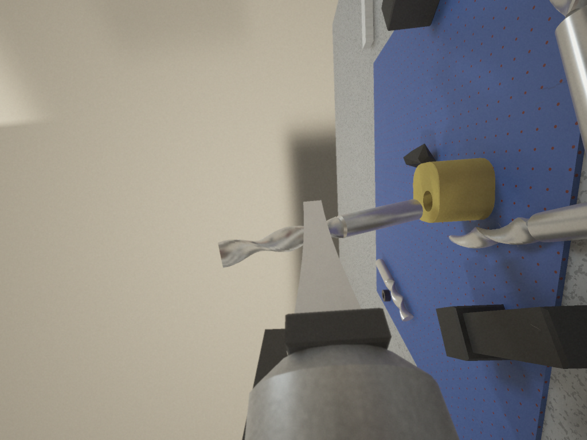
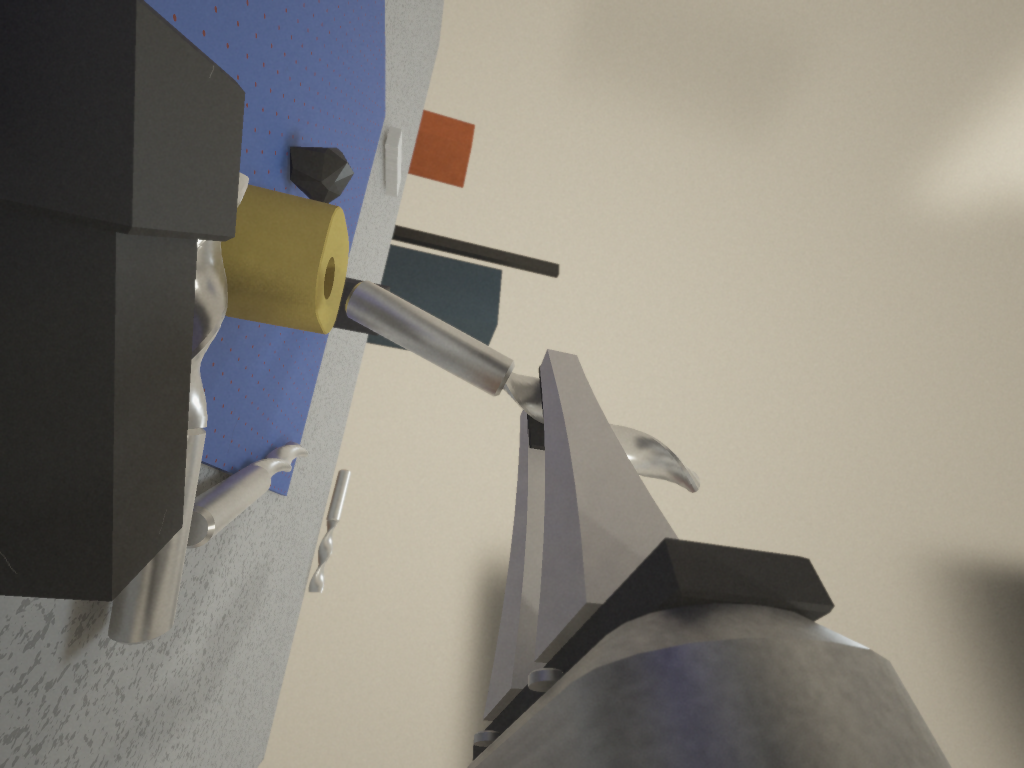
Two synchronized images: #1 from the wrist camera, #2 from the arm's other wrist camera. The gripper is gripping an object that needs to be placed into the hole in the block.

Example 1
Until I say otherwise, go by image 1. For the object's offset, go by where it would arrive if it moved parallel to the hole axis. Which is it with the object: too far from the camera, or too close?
Too close to the camera, 5.3 mm.

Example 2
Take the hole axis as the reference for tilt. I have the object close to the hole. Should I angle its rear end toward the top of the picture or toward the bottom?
Top

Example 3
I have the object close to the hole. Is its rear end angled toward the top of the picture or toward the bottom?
Bottom

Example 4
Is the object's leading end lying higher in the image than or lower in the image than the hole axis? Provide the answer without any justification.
Lower

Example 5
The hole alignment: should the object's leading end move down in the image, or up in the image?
Up

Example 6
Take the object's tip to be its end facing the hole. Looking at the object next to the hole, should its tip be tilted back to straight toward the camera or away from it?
Its tip should be tilted back toward the camera.

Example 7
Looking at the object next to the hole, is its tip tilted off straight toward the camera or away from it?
Its tip is tilted off away from the camera.

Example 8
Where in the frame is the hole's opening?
(427, 201)

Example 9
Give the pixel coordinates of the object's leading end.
(416, 209)

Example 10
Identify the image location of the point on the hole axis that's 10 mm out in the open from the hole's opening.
(410, 202)

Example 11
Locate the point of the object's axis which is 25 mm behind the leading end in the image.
(379, 217)

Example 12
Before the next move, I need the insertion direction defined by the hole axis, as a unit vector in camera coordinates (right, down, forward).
[1.00, -0.07, -0.07]

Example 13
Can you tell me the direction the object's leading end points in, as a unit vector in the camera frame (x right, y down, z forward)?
[0.94, -0.20, 0.28]

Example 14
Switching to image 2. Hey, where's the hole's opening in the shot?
(329, 278)

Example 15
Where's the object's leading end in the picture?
(355, 297)

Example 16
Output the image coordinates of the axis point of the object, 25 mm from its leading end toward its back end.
(432, 339)

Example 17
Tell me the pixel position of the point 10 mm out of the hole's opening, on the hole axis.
(365, 285)

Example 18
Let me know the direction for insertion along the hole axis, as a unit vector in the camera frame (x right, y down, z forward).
[-0.96, -0.17, -0.21]

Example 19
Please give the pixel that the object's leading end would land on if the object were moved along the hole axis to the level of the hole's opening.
(323, 290)

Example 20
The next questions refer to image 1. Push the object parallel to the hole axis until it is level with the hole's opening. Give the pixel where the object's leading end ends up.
(432, 208)

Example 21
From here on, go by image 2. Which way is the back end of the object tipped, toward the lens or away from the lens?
Toward the lens

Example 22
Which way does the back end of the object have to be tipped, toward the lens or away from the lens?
Away from the lens

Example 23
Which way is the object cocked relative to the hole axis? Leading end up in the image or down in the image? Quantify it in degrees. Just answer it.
17° up

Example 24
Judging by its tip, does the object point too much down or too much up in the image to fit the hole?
up
